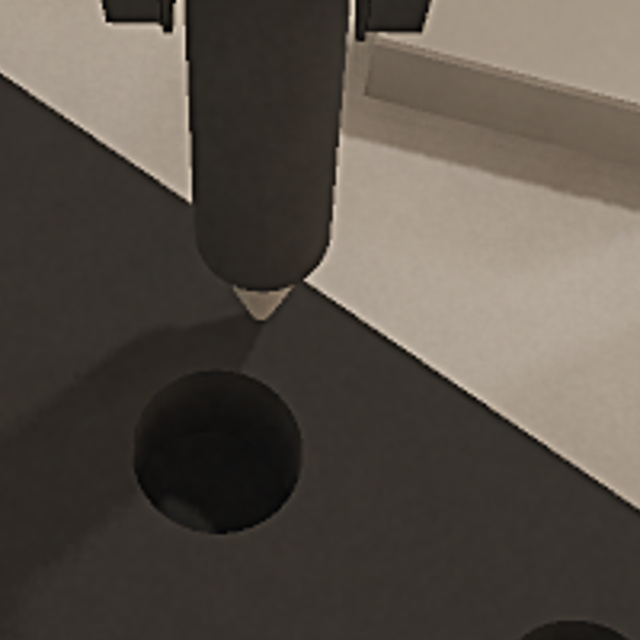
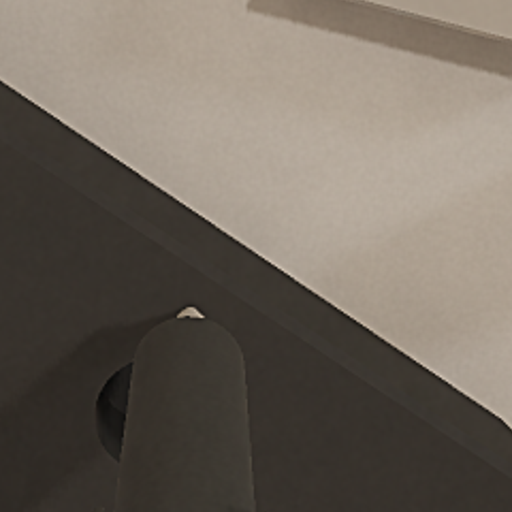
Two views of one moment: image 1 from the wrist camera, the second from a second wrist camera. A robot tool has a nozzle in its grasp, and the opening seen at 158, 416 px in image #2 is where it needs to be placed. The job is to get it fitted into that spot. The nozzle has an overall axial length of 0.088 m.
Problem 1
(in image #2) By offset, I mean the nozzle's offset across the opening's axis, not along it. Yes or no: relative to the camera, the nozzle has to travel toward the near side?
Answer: No

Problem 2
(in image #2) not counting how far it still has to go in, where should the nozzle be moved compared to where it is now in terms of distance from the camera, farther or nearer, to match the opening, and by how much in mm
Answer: farther, 13 mm

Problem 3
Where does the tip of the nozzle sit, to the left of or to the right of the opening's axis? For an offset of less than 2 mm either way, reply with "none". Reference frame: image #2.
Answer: Right

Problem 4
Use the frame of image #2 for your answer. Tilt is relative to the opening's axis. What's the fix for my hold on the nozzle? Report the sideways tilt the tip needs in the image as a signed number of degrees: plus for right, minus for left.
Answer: -3°

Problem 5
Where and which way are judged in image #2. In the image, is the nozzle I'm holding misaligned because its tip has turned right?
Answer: Yes

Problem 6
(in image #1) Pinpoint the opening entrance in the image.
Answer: [217, 450]

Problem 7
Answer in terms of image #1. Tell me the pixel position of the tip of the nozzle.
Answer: [261, 310]

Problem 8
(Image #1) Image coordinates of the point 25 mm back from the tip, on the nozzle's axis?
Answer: [263, 193]

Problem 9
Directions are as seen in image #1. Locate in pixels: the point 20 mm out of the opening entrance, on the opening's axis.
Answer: [228, 370]

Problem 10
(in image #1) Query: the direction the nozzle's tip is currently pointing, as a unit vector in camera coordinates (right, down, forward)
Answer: [-0.01, 0.49, 0.87]

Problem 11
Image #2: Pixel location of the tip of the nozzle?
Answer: [190, 315]

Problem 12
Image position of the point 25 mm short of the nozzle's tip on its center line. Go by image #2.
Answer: [188, 393]

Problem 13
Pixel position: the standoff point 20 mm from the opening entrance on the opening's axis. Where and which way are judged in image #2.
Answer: [163, 487]

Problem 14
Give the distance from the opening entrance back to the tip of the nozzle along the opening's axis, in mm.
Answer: 1

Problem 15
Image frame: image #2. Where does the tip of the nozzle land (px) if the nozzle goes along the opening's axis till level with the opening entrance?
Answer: [189, 311]

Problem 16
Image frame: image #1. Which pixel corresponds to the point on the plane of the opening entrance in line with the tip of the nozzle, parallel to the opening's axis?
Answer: [260, 315]

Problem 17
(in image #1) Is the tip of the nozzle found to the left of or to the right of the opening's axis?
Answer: Right

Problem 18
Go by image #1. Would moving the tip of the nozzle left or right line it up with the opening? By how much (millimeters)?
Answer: 2 mm left
